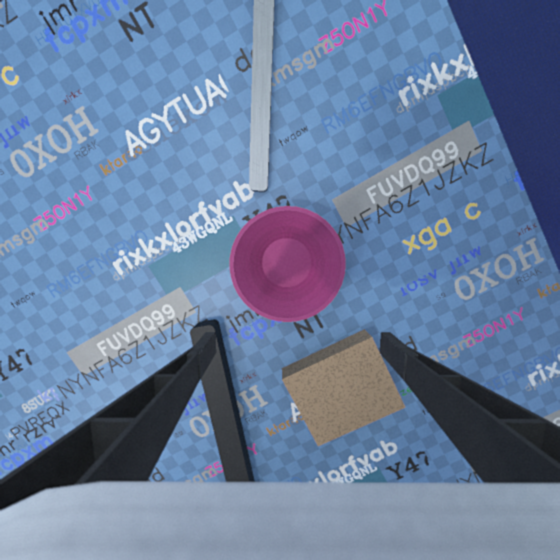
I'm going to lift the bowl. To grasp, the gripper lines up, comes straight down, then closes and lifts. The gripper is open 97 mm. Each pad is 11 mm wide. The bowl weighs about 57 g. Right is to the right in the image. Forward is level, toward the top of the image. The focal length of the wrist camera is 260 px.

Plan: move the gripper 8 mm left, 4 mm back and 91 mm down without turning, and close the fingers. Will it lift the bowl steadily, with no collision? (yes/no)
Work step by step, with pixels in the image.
Open fingertips: [231, 309] and [334, 309]
Their height above the table: 11 mm
Way in: clear.
The fingers overlap it by 23 mm from their tips.
They meet a corner or a slope.
That's too steep for friction to hold.
Answer: no

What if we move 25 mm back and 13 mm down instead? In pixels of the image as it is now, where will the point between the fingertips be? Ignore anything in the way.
[296, 370]

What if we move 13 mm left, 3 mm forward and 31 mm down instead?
[276, 321]

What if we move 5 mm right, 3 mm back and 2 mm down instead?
[306, 346]

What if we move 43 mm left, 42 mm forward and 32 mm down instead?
[232, 266]

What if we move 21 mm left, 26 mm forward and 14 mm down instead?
[263, 295]

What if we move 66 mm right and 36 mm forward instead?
[414, 283]

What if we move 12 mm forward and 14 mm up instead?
[299, 331]

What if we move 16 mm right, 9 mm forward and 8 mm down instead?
[323, 323]
